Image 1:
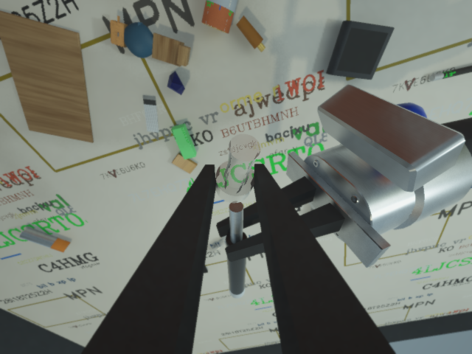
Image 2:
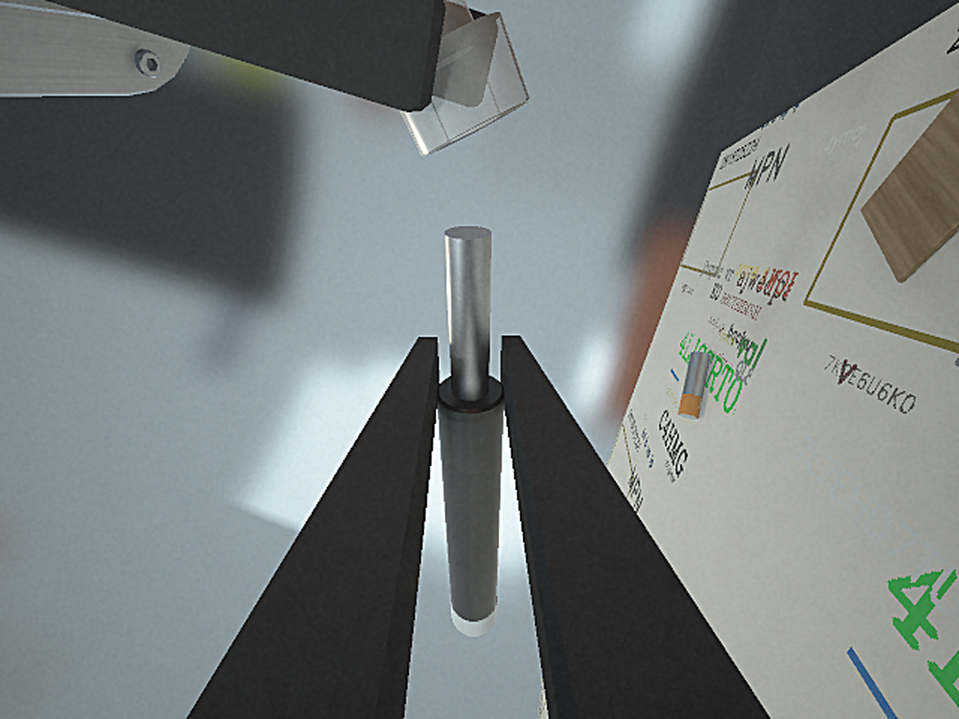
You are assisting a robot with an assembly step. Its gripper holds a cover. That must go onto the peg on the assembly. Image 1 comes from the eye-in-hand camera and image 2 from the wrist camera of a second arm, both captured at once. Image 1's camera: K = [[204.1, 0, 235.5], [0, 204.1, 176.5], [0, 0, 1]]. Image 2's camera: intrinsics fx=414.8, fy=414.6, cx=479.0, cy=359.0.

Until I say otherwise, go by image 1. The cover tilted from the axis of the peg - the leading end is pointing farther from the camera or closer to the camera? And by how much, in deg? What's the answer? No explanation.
24 deg farther
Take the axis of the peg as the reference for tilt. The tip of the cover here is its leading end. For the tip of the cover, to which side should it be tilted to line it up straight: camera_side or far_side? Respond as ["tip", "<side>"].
["tip", "camera_side"]
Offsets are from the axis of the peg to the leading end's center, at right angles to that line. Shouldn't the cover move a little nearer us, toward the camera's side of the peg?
Yes
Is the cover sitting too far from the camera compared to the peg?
Yes
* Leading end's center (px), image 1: [233, 185]
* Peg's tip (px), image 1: [236, 206]
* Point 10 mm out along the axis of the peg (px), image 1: [236, 193]
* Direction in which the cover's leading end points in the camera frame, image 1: [-0.12, 0.40, 0.91]
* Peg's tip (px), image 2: [467, 232]
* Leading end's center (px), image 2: [474, 129]
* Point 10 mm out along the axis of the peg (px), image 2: [466, 164]
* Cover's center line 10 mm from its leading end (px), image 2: [442, 51]
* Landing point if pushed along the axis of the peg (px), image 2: [475, 230]
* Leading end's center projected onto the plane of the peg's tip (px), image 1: [233, 205]
